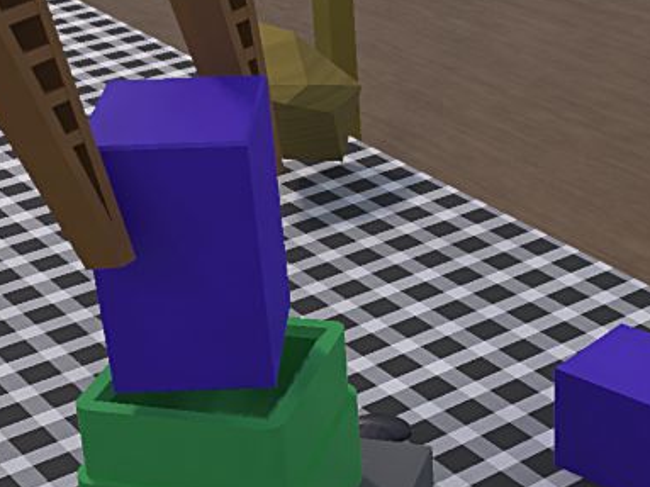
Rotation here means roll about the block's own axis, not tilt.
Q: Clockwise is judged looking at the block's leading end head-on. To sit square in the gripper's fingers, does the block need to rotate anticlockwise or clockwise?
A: Anticlockwise
